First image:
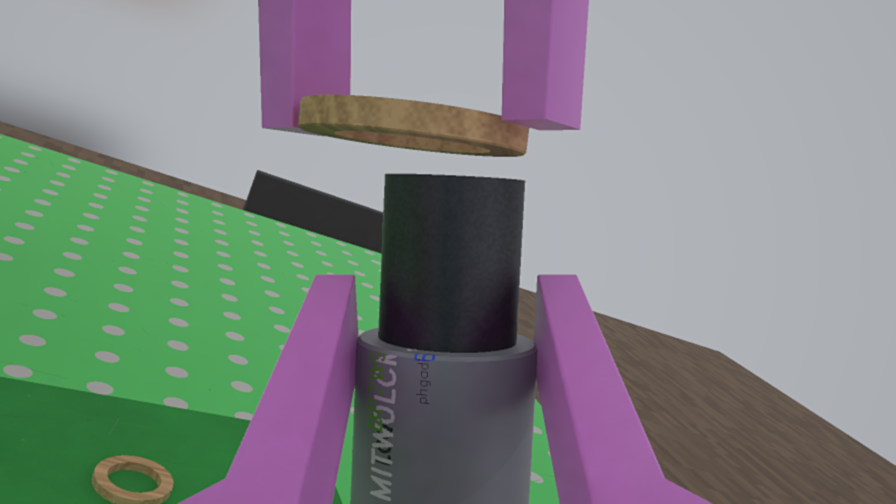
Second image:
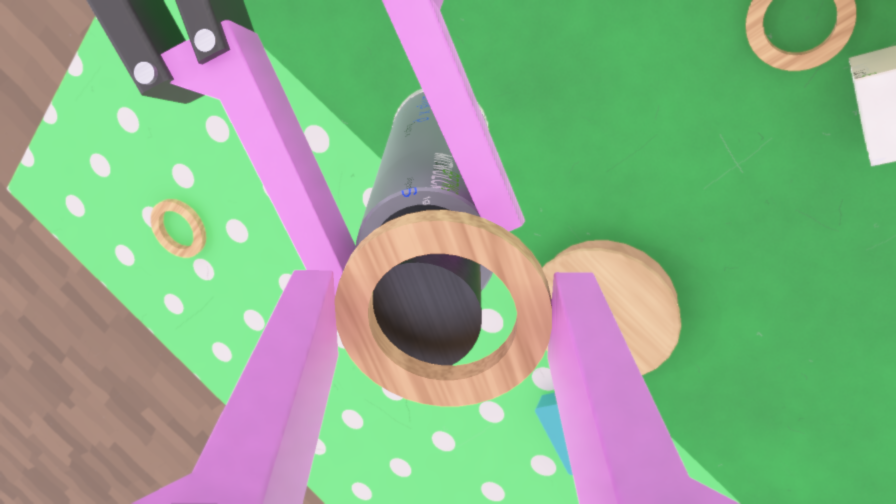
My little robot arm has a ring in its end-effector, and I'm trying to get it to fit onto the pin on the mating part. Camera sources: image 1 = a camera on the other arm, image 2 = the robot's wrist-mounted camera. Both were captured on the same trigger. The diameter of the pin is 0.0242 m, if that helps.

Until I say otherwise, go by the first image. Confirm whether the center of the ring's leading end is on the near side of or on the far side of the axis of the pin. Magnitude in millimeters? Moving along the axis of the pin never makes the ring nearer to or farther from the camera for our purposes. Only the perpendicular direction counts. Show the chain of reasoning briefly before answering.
The first image: leading end at (413, 142), pin at (455, 177)
The second image: leading end at (444, 306), pin at (418, 319)
Let g be the gap along the axis, d the offset away from the first image's camera, and s the offset to the right in the first image
s ≈ -7.4 mm
In the first image it looks 5.5 mm out along the axis: 1.0 g - 0.03 d = 5.5
In the second image it looks -3.0 mm out along the axis: 0.52 g + 0.71 d + 0.48 s = -3.0
Solving: g = 5.4 mm, d = -3.2 mm
=> 3.2 mm to the near side
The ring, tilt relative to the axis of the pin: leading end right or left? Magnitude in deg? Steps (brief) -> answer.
Leading end at (413, 142)
10 mm back along its center line: (419, 82)
If it were straight, that would be at (415, 82)
The difference has a component of 4.1 px right
At about 5.99 px/mm, that's 4.1 / 5.99 = 0.7 mm
Its rear end leans asin(0.7 / 10) = 4° that way, so its leading end points left
=> 4° left
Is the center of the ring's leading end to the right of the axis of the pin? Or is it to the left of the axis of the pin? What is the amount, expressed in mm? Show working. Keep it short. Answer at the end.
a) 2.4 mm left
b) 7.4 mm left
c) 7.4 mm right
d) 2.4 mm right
Leading end at (413, 142), pin at (455, 177)
Gap along the axis ≈ 5.4 mm
Pushed straight on, it lands at (411, 174)
Its miss has a component of 43.5 px left
Scale that way ≈ 5.86 px/mm
Offset = 43.5 / 5.86 = 7.4 mm
=> b
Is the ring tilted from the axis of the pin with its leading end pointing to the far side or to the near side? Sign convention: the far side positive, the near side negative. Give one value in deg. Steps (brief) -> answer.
Leading end at (413, 142)
10 mm back along its center line: (419, 82)
If it were straight, that would be at (415, 82)
The difference has a component of 0.0 px to the far side
At about 0.93 px/mm, that's 0.0 / 0.93 = 0.0 mm
Its rear end leans asin(0.0 / 10) = 0° that way
=> 0
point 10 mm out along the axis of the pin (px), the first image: (457, 119)
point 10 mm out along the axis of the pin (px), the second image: (414, 348)
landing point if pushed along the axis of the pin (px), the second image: (445, 291)
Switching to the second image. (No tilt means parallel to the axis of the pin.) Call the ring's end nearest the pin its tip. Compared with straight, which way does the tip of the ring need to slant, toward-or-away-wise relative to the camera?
Away from the camera
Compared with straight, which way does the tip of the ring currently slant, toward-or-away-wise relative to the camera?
Toward the camera
